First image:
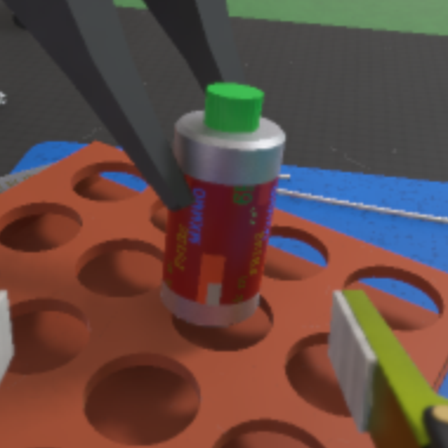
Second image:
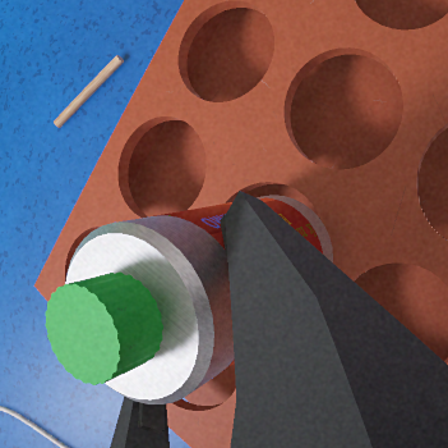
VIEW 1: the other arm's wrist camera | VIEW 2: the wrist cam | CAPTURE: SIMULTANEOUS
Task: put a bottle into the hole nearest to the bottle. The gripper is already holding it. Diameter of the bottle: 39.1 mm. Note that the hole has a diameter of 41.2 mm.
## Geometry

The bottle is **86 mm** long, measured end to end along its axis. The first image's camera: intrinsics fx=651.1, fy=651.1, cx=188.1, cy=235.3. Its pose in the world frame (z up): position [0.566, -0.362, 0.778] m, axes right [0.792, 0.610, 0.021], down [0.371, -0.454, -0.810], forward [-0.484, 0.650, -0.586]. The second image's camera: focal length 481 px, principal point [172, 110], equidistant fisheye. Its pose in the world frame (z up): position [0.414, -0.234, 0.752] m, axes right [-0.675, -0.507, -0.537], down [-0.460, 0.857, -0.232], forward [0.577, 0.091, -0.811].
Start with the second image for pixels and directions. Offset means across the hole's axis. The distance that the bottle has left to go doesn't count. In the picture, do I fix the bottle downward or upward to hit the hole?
Fix it upward in the picture.
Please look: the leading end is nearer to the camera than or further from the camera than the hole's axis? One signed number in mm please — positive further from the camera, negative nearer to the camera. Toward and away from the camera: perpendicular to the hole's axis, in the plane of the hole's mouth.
-5
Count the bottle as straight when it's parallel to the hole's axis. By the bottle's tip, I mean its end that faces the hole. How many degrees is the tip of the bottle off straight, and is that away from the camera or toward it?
4°, toward the camera
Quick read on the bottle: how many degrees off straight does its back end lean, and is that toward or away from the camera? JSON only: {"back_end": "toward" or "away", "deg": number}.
{"back_end": "away", "deg": 4}
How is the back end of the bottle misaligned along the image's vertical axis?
Tilted down
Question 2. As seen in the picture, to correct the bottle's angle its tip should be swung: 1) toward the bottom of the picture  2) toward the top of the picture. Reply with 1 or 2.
1
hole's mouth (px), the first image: [222, 314]
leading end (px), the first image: [208, 301]
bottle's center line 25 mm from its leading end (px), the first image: [215, 247]
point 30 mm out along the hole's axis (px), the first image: [226, 254]
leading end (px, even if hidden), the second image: [277, 254]
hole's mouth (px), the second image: [265, 242]
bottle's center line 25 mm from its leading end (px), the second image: [241, 270]
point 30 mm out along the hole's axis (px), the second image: [225, 243]
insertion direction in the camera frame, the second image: [0.54, 0.23, 0.81]
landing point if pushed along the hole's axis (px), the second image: [280, 254]
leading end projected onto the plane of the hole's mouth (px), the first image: [208, 307]
